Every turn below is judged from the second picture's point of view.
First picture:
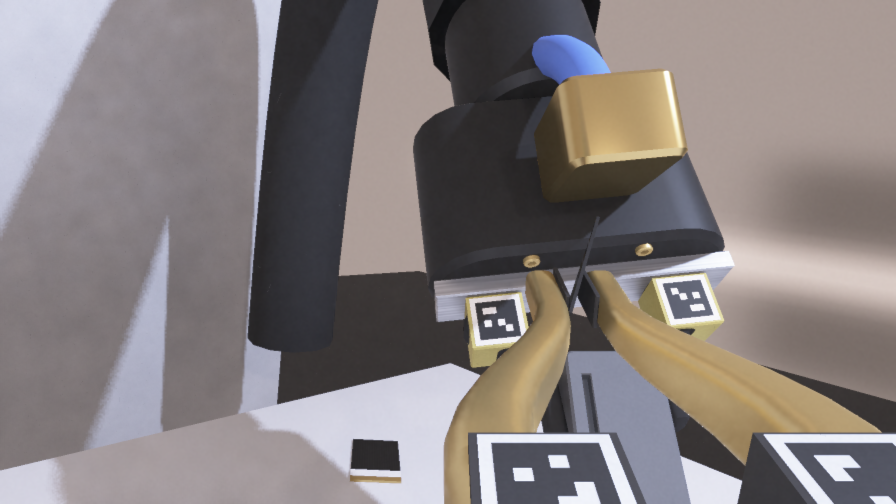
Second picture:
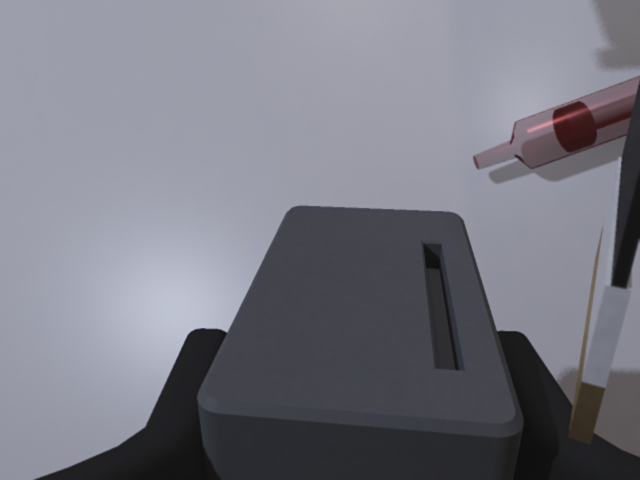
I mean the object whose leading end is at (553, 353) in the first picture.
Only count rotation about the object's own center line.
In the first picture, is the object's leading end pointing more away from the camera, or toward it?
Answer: Away

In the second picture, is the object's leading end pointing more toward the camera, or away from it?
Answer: Away

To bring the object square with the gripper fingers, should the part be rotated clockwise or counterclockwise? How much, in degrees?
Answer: Counterclockwise, 21°
